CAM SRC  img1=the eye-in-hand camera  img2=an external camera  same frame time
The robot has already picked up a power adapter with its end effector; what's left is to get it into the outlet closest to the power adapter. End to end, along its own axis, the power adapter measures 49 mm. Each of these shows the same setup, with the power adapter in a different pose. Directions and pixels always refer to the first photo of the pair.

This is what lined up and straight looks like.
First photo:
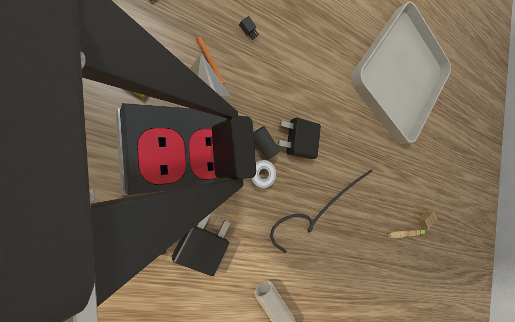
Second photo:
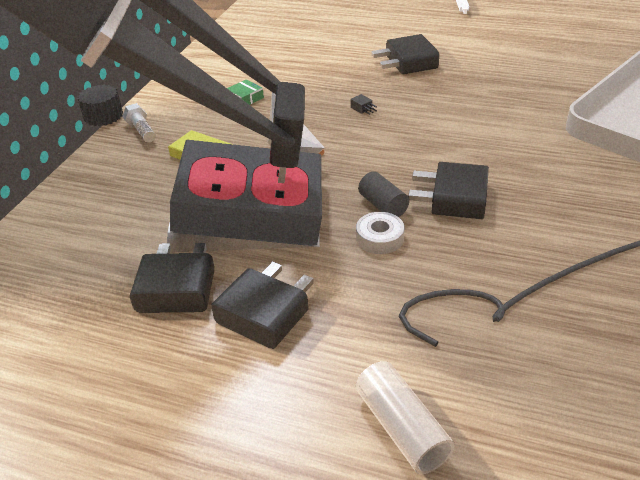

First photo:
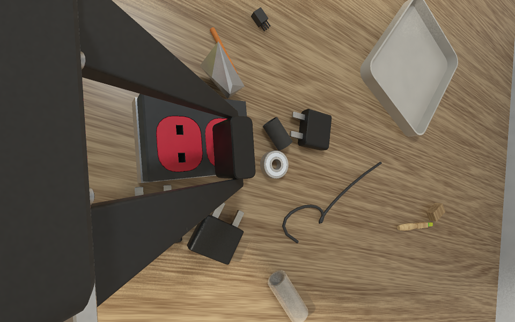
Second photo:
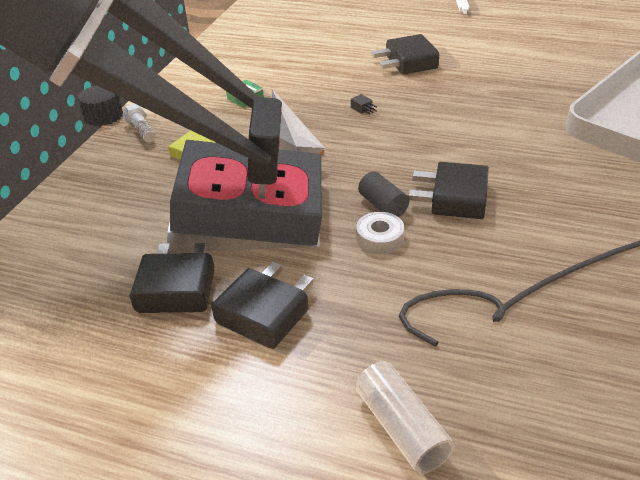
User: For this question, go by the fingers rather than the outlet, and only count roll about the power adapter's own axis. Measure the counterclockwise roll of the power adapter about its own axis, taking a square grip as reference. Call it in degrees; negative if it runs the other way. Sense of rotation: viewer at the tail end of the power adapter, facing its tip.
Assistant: 0.0
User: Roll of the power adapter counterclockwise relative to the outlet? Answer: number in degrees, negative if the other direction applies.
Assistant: -0.2
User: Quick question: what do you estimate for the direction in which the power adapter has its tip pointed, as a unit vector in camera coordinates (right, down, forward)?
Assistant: [-0.53, 0.03, 0.84]
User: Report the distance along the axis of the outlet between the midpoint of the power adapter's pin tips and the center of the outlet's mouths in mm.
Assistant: 3.2 mm

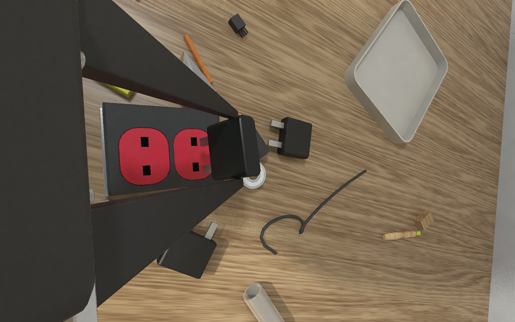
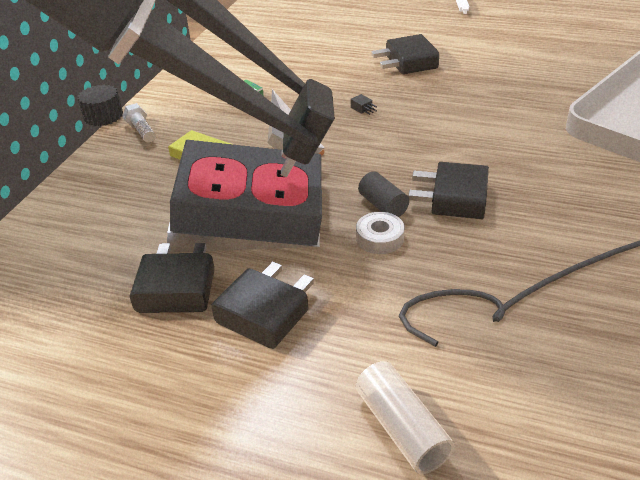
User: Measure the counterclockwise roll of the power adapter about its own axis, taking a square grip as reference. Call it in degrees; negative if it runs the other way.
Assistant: -0.7
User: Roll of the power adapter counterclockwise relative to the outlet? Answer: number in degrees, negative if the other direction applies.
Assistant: 0.0
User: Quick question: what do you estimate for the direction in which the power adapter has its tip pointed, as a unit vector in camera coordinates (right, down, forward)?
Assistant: [-0.80, 0.14, 0.58]
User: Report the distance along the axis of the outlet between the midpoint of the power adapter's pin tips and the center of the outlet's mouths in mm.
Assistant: 16.6 mm

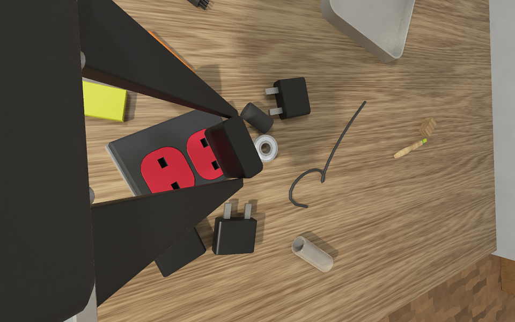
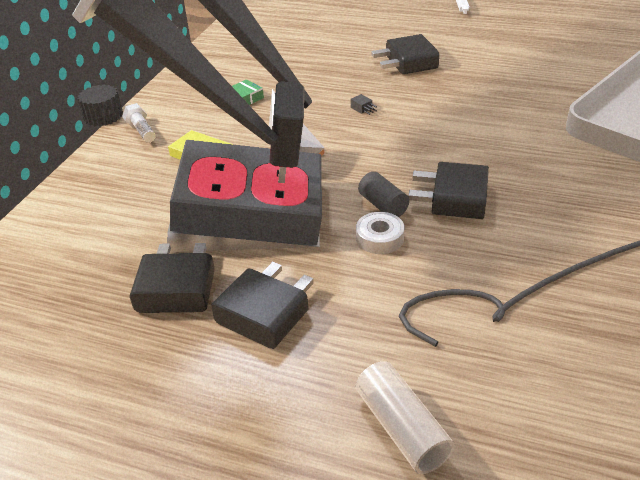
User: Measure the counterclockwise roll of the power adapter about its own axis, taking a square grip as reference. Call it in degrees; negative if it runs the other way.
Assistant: 23.4
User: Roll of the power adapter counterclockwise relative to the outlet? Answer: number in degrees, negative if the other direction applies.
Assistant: 0.0
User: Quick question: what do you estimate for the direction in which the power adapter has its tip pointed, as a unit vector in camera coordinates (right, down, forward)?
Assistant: [-0.55, 0.06, 0.83]
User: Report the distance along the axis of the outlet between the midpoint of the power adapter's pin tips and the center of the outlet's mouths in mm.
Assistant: 10.4 mm
